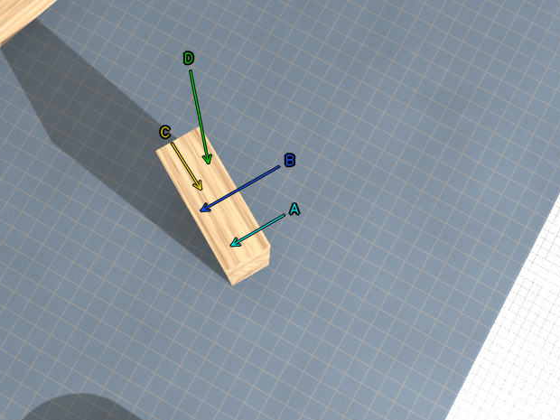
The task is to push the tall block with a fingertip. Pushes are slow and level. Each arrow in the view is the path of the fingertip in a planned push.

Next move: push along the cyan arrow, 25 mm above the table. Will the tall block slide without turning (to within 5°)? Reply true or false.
false
